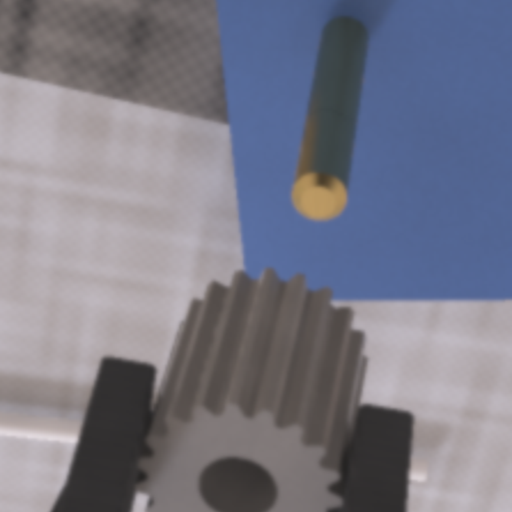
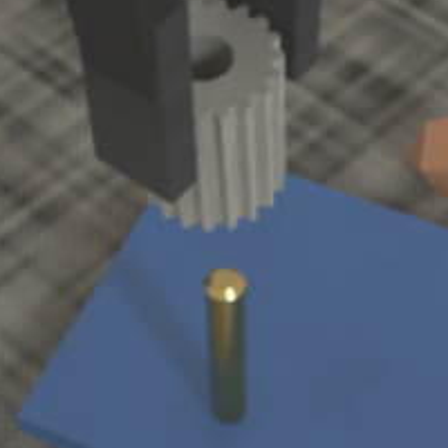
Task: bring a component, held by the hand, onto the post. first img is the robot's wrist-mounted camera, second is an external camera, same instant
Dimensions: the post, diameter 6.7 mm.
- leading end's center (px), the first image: x=273, y=348
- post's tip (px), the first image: x=318, y=202
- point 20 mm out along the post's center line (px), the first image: x=303, y=296
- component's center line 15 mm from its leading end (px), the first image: x=251, y=433
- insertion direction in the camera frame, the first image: [0.09, -0.63, 0.77]
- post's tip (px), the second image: x=224, y=279
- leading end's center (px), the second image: x=213, y=172
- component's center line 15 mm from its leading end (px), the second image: x=207, y=103
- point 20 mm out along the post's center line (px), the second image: x=221, y=202
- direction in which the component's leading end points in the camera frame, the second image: [0.06, 0.50, 0.86]
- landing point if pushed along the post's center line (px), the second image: x=218, y=290
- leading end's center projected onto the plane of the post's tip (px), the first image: x=298, y=202

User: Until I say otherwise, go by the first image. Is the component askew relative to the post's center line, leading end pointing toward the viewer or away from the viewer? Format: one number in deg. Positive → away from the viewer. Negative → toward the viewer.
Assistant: 0

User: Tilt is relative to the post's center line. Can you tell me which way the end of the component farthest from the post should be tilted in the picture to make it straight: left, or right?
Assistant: Right

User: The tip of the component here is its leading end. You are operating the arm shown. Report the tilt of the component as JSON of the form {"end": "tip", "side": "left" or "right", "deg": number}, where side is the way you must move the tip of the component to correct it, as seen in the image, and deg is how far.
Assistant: {"end": "tip", "side": "left", "deg": 2}

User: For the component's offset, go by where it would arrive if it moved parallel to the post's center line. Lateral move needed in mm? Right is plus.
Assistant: 2 mm

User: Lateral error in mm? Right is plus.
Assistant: -2 mm

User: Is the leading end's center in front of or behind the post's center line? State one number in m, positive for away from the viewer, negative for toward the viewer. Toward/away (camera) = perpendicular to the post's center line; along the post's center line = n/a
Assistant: 0.001

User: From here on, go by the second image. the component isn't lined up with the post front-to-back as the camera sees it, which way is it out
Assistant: forward, toward the camera

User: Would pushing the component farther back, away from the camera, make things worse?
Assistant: No
